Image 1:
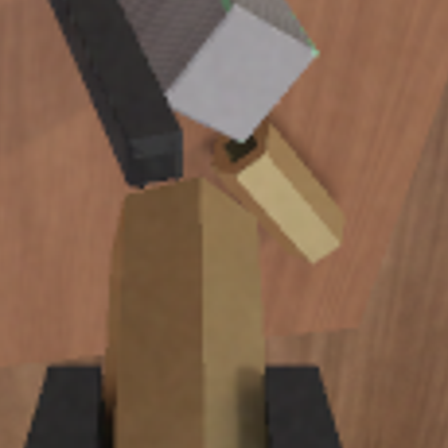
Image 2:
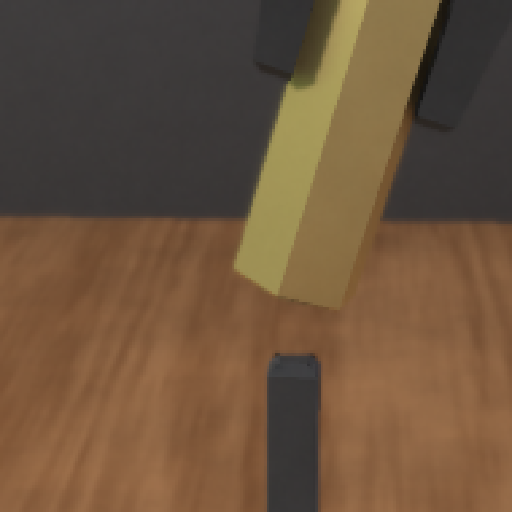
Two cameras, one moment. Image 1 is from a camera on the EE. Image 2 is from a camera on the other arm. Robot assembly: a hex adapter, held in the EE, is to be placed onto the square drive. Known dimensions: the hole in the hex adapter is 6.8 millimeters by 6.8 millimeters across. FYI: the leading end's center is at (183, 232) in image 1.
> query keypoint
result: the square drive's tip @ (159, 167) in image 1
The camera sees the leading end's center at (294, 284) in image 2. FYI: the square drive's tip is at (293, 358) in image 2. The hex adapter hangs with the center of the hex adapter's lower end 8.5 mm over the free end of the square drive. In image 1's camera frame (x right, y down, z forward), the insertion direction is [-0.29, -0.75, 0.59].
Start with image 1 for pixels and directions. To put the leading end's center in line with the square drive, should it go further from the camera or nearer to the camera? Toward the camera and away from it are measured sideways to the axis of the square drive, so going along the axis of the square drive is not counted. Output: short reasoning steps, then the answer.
Image 1: leading end at (183, 232), square drive at (159, 167)
Image 2: leading end at (294, 284), square drive at (293, 358)
Let g be the gap along the axis, d the offset away from image 1's camera, and s the offset to the right in image 1
s ≈ -0.5 mm
In image 1 it looks 7.1 mm out along the axis: 0.67 g + 0.74 d = 7.1
In image 2 it looks 8.7 mm out along the axis: 0.96 g + 0.29 d - 0.08 s = 8.7
Solving: g = 8.4 mm, d = 2.0 mm
=> Nearer
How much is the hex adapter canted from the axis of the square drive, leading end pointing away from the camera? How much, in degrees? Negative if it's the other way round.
+6
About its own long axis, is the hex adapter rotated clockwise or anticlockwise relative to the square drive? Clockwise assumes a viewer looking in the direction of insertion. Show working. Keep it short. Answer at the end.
Across its leading end, its midline runs from (115, 248) to (252, 216)
Matched to the square drive, that would run from (111, 232) to (254, 233)
So it's rolled about 17° anticlockwise
=> Anticlockwise
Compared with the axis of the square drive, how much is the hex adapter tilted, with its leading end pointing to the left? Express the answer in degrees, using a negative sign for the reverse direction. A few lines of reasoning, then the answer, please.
Leading end at (183, 232)
20 mm back along its center line: (183, 375)
If it were straight, that would be at (245, 370)
The difference has a component of 58.6 px to the left
At about 10.69 px/mm, that's 58.6 / 10.69 = 5.5 mm
Its rear end leans asin(5.5 / 20) = 16° that way, so its leading end points to the right
=> -16
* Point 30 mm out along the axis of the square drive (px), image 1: (251, 368)
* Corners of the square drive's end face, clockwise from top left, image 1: (134, 152), (182, 143), (182, 182), (136, 191)
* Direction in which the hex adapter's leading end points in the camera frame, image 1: [0.00, -0.78, 0.63]
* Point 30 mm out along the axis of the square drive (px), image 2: (294, 99)
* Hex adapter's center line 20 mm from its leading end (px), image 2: (345, 119)
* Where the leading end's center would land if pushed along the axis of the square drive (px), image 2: (293, 353)
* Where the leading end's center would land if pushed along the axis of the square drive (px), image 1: (160, 181)
